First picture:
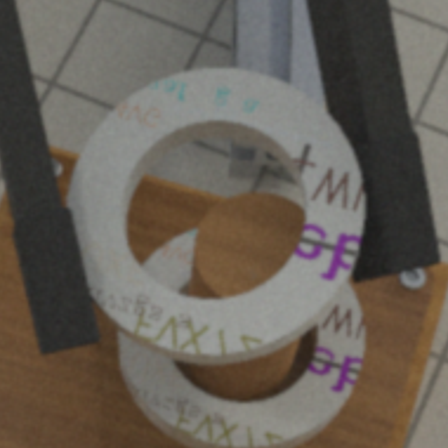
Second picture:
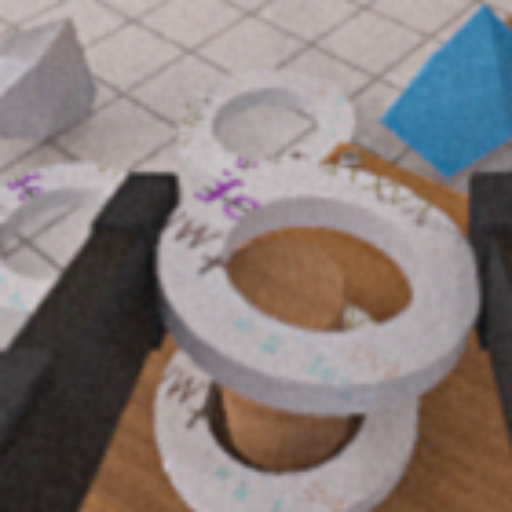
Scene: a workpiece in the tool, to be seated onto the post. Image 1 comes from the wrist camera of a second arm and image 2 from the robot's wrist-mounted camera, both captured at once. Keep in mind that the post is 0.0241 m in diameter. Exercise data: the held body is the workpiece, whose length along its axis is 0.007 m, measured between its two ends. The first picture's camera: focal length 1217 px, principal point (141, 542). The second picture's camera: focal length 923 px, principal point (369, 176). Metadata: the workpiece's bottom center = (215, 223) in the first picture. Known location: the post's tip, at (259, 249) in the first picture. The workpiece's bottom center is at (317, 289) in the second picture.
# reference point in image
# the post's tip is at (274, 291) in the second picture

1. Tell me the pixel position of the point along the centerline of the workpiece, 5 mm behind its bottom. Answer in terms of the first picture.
(213, 213)
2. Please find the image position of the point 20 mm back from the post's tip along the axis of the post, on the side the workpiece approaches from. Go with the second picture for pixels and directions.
(265, 211)
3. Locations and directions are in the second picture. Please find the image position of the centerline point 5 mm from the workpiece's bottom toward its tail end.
(321, 267)
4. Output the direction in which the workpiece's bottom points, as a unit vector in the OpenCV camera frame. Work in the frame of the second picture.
[-0.16, 0.79, 0.59]
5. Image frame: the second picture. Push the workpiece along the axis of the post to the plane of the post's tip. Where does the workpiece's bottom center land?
(319, 309)
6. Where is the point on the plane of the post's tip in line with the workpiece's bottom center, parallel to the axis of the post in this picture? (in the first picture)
(212, 239)
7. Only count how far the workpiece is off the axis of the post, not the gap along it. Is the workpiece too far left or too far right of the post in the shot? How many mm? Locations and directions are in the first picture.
Left, 9 mm
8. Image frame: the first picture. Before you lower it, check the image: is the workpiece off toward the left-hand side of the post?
Yes
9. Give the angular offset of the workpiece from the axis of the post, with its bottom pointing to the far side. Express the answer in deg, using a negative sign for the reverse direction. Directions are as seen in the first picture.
11
